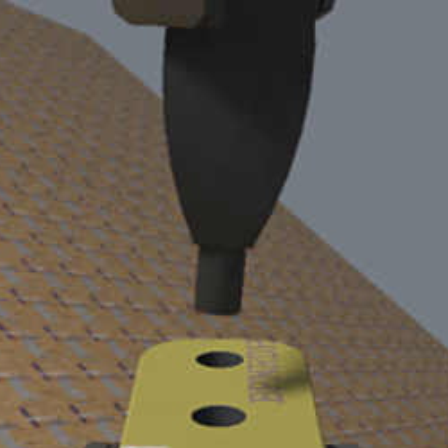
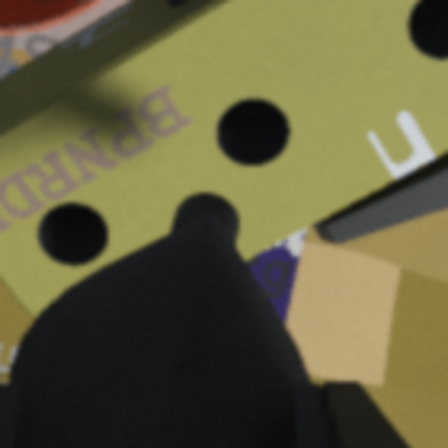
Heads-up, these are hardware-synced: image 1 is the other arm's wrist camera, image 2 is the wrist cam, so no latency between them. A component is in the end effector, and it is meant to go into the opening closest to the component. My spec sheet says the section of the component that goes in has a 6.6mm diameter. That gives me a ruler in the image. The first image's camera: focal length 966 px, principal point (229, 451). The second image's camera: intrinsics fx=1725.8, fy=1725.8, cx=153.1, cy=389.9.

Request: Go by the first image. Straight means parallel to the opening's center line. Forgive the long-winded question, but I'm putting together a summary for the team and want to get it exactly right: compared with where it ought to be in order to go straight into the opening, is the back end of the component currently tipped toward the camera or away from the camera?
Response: Away
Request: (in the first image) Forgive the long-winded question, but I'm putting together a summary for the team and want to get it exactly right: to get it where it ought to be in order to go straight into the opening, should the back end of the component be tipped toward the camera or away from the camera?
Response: Toward
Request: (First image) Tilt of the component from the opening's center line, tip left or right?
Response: Left
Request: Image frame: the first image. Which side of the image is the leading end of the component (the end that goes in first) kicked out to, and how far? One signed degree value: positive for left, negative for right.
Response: 4°
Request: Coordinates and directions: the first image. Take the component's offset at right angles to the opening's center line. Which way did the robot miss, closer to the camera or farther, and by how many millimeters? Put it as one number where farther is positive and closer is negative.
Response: +6 mm
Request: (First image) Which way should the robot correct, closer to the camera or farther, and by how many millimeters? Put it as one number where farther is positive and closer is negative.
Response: -6 mm
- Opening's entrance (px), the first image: (218, 416)
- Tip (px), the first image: (217, 310)
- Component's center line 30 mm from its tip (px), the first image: (236, 80)
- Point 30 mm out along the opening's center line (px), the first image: (219, 197)
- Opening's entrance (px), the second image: (253, 132)
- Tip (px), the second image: (207, 220)
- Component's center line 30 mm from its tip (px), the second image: (167, 380)
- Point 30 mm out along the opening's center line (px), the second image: (269, 271)
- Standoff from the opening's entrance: 0.013 m
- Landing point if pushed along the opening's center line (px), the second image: (203, 163)
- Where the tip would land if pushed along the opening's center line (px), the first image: (216, 398)
